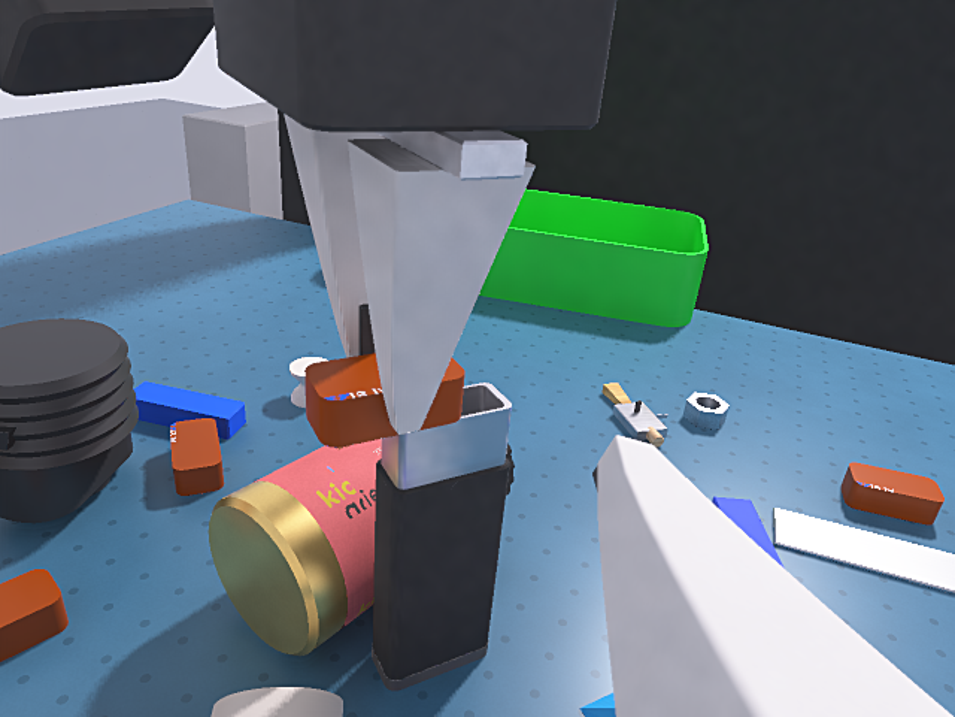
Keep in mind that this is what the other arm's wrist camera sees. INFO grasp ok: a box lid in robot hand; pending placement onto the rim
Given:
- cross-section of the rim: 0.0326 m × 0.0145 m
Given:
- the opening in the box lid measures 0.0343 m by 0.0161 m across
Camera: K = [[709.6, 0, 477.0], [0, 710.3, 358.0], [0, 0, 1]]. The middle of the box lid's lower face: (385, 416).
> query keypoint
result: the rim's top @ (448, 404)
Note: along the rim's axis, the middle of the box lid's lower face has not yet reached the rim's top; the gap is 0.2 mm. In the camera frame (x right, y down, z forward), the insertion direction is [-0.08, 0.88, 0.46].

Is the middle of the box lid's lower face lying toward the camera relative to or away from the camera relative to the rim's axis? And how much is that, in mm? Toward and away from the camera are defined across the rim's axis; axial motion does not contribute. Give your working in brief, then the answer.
Bottom at (385, 416), rim at (448, 404)
Gap along the axis ≈ 0.2 mm
Pushed straight on, it lands at (384, 416)
Its miss has a component of 14.7 px toward the camera
Scale that way ≈ 2.06 px/mm
Offset = 14.7 / 2.06 = 7.1 mm
Answer: Toward, 7.1 mm
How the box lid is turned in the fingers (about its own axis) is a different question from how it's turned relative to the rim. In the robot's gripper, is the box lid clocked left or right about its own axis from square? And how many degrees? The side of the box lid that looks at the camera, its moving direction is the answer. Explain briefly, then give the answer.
Across its bottom, its midline runs from (312, 430) to (450, 402)
Square in the fingers, that would run from (312, 430) to (450, 402)
So it's rolled about 0°
Answer: 0°
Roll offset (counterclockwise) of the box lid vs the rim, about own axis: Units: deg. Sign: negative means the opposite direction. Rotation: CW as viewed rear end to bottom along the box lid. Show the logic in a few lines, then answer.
Across its bottom, its midline runs from (312, 430) to (450, 402)
Matched to the rim, that would run from (312, 430) to (450, 402)
So it's rolled about 0°
Answer: 0
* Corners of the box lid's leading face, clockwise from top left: (302, 410), (435, 386), (466, 421), (324, 451)
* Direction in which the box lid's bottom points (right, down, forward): [-0.09, 0.88, 0.46]
